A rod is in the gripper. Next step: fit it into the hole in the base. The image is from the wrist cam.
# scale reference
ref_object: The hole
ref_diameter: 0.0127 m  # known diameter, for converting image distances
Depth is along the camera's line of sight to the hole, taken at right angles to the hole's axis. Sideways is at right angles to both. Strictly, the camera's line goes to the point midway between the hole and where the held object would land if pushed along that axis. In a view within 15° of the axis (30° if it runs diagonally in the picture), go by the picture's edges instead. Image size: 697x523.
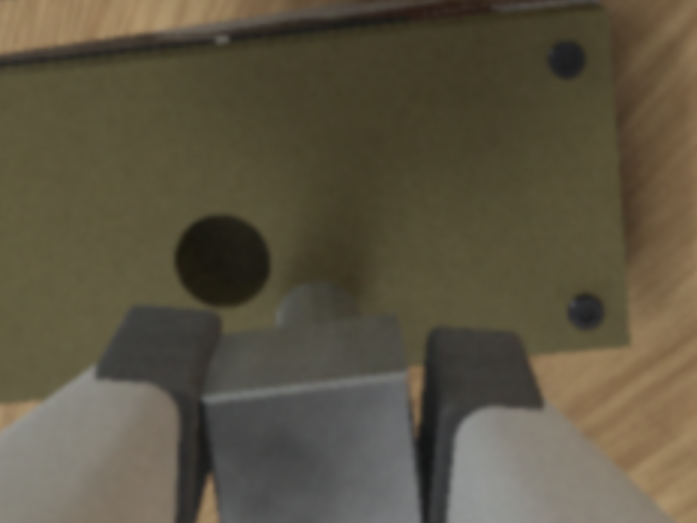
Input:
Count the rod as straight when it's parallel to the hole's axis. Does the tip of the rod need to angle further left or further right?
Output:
Further right

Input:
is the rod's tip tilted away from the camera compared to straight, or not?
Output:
yes

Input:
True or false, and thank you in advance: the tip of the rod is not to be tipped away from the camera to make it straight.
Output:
True

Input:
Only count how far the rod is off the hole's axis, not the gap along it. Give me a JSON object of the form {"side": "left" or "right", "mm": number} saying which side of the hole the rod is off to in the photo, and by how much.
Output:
{"side": "right", "mm": 14.5}

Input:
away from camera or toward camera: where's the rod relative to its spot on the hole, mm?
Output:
away from camera, 0.8 mm
